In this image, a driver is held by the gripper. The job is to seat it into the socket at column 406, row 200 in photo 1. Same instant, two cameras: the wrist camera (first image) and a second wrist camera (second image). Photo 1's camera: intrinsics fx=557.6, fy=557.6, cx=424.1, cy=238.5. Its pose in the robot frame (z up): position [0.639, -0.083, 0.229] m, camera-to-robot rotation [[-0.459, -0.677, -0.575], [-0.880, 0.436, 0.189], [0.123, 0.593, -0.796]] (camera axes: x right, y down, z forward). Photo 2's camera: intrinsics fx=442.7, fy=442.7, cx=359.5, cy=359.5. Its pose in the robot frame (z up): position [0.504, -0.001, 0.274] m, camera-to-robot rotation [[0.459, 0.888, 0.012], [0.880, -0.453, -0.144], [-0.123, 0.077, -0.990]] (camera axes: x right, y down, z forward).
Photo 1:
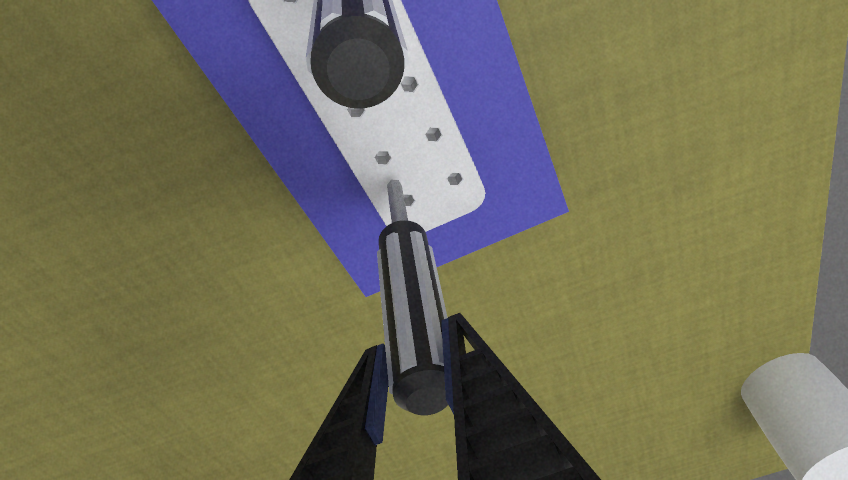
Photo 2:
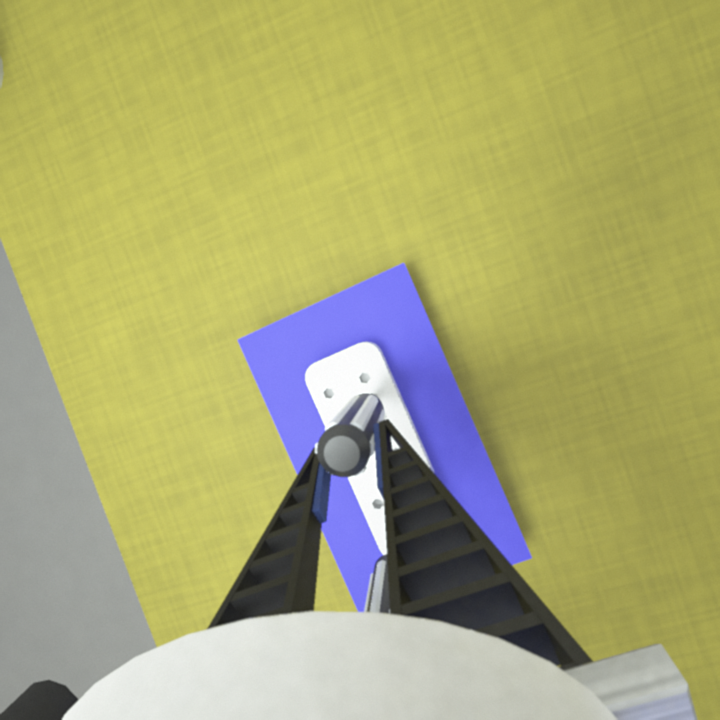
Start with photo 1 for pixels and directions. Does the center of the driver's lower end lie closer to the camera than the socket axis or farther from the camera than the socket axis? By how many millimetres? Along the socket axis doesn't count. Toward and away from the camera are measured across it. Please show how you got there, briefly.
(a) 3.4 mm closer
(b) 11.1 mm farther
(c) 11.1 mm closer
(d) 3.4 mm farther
Tip at (394, 185), socket at (406, 200)
Gap along the axis ≈ 3.7 mm
Pushed straight in, it lands at (393, 180)
Its miss has a component of 22.5 px closer to the camera
Scale that way ≈ 2.02 px/mm
Offset = 22.5 / 2.02 = 11.1 mm
Answer: c
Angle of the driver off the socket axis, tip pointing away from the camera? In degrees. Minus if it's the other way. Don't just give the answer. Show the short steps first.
Tip at (394, 185)
50 mm back along its center line: (406, 261)
If it were straight, that would be at (406, 261)
The difference has a component of 0.0 px closer to the camera
At about 2.29 px/mm, that's 0.0 / 2.29 = 0.0 mm
Its rear end leans asin(0.0 / 50) = 0° that way
Answer: 0
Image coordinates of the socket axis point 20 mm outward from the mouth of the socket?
(411, 228)
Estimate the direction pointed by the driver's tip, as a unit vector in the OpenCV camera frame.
[-0.12, -0.59, 0.80]
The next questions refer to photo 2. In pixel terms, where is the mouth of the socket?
(364, 378)
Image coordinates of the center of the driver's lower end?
(373, 398)
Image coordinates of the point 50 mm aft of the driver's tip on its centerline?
(363, 416)
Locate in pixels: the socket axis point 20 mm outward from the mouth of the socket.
(360, 382)
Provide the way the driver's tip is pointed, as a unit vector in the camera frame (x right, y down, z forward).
[0.12, -0.08, 0.99]
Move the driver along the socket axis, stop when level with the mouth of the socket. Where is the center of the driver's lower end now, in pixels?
(374, 396)
